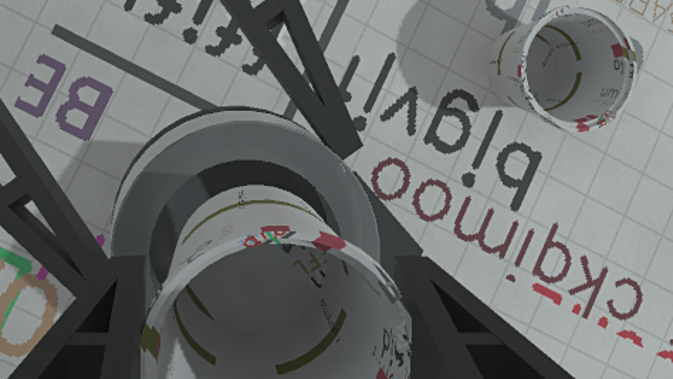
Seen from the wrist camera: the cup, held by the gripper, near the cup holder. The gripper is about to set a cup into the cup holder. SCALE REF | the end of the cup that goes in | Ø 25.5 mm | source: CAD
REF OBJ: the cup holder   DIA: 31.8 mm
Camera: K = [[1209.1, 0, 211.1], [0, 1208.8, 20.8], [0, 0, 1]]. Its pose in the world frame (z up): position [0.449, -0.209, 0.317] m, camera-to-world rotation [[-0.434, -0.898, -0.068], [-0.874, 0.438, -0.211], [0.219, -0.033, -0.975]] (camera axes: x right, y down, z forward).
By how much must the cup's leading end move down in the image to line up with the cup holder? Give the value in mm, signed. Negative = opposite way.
-0.1

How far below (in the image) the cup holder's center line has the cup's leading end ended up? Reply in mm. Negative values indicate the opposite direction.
0.1

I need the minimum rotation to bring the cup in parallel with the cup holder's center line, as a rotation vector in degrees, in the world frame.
[5, 8, -1]

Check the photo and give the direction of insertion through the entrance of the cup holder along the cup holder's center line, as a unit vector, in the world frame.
[0.00, -0.16, -0.99]

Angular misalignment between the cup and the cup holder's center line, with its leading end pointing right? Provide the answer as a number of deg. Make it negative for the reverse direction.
1

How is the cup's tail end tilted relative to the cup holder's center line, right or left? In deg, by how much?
1° left

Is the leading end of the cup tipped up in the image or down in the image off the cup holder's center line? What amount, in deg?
9° up

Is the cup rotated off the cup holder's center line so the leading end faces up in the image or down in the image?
up

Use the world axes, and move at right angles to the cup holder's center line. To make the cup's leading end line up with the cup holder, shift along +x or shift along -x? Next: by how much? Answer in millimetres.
0.4 mm +x
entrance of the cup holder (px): [246, 256]
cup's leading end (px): [253, 260]
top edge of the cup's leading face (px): [255, 185]
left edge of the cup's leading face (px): [174, 261]
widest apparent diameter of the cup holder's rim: 195 px
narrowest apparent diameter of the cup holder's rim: 190 px
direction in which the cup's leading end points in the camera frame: [-0.06, -0.20, 0.98]
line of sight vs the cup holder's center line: 14°
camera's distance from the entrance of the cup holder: 20.1 cm
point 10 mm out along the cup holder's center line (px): [253, 271]

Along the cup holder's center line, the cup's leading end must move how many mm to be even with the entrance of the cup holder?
Can't tell exactly when looking along the axis: probably 0 to 6 mm. A look from the side would settle it.
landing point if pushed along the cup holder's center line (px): [251, 256]
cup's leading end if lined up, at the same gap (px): [248, 260]
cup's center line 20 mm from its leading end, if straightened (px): [268, 293]
